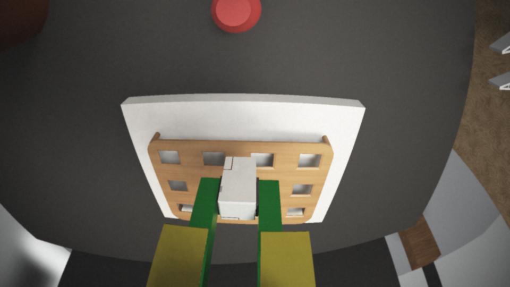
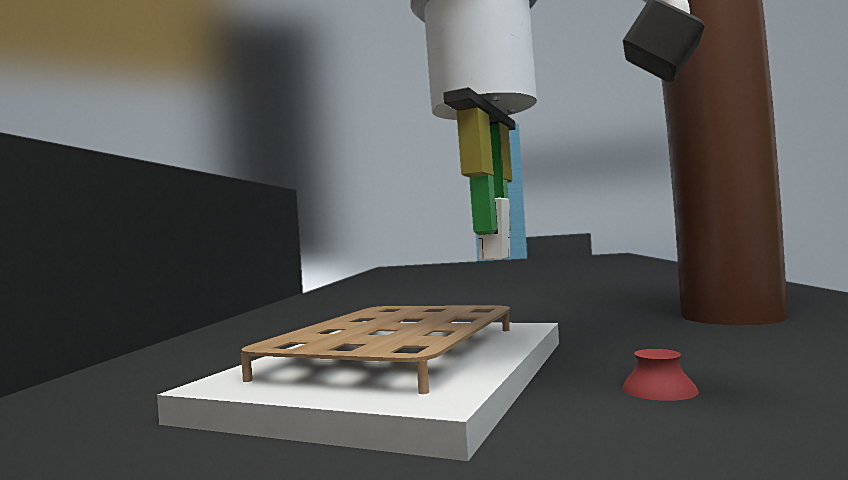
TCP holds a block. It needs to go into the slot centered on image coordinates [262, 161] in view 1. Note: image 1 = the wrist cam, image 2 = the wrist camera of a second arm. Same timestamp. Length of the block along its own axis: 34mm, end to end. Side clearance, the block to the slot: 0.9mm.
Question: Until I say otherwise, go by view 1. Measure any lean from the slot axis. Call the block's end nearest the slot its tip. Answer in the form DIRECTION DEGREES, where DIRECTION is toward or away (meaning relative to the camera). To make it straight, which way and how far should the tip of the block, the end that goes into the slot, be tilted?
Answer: toward 3

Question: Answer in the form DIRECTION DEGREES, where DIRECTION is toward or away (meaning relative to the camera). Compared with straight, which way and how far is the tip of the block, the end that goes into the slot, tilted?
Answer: away 3

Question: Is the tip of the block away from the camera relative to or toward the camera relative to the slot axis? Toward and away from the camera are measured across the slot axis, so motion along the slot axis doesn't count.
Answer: Toward

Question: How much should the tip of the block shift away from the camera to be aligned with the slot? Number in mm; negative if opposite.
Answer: 31
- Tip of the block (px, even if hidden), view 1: [241, 165]
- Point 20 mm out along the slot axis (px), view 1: [262, 179]
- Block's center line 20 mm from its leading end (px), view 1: [239, 190]
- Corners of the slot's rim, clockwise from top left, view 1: [250, 153], [274, 154], [272, 168], [250, 167]
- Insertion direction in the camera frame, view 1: [0.02, -0.60, 0.80]
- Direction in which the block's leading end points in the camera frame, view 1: [0.02, -0.56, 0.83]
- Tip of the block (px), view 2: [494, 258]
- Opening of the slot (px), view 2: [438, 332]
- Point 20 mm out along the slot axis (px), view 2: [436, 296]
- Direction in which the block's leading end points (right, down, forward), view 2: [0.02, 1.00, 0.03]
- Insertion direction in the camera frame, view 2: [0.06, 1.00, 0.01]
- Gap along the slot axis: 39 mm
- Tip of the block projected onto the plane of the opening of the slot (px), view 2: [499, 328]
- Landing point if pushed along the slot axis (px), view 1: [244, 128]

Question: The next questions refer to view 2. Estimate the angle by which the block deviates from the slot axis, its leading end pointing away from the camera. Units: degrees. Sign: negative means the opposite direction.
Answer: 1
